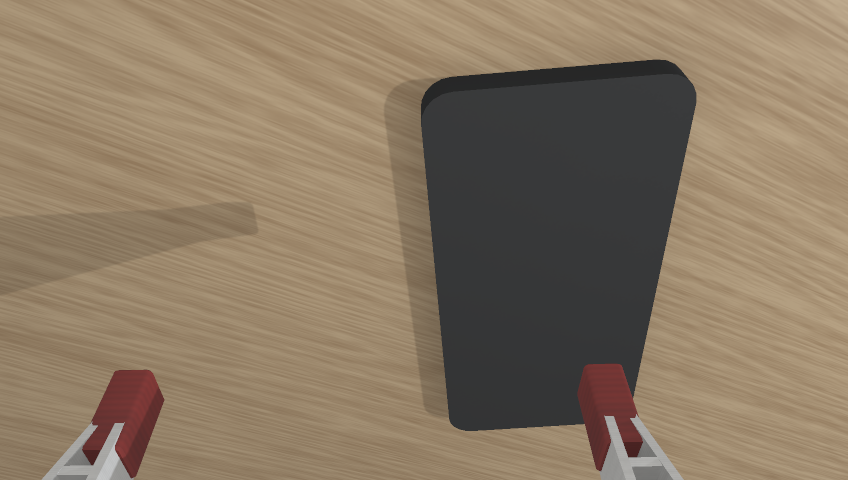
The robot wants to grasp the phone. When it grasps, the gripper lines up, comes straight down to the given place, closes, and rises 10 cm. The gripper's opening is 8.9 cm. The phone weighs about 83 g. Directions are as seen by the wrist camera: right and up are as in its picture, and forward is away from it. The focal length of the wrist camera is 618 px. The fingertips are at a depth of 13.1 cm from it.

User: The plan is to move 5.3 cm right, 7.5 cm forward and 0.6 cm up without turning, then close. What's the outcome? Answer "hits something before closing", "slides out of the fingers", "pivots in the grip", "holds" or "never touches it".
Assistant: never touches it

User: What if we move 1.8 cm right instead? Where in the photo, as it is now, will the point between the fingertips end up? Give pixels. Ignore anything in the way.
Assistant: [456, 382]
